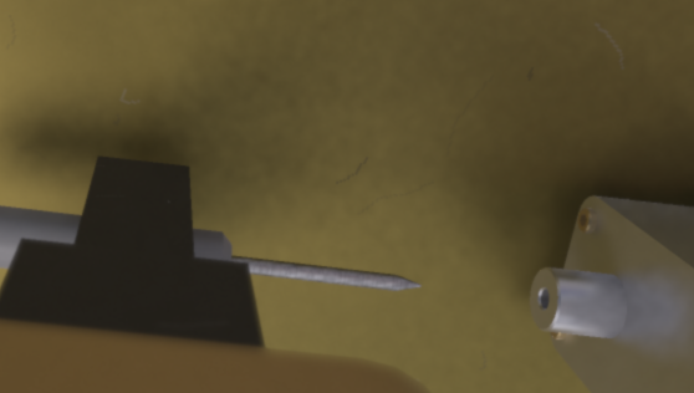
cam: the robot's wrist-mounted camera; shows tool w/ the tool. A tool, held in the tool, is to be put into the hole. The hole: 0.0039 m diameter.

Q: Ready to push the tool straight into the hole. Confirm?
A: Yes. It's lined up and straight, so push it straight in.
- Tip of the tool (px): (420, 285)
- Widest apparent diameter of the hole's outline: 20 px
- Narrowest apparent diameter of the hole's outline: 9 px
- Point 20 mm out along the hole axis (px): (445, 288)
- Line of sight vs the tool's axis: 71°
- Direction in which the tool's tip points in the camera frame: [0.99, 0.12, 0.03]
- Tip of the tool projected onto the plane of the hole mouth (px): (544, 299)
